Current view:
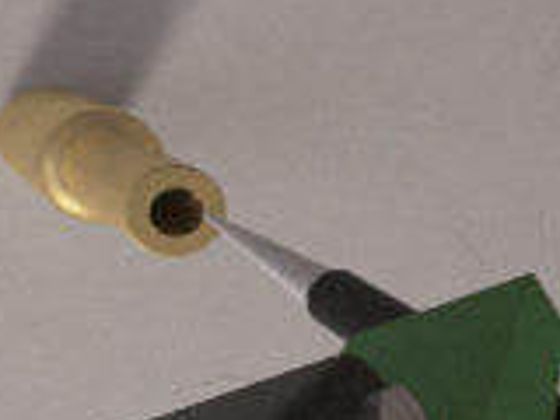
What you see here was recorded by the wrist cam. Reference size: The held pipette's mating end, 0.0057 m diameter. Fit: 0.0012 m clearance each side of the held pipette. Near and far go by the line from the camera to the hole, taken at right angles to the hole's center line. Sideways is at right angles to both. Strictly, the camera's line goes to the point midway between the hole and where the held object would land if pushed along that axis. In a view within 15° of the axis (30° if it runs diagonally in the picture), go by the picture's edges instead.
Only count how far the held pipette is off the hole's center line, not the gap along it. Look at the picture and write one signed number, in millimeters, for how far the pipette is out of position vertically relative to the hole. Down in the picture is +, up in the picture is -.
-2.0 mm

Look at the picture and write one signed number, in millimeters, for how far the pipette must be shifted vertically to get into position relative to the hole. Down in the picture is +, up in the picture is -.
+2.0 mm

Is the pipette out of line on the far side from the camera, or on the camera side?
On the far side from the camera, 0.9 mm.

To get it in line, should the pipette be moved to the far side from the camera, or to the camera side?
To the camera side, 0.9 mm.

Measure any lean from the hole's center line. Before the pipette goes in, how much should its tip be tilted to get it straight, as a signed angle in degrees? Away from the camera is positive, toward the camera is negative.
+3°
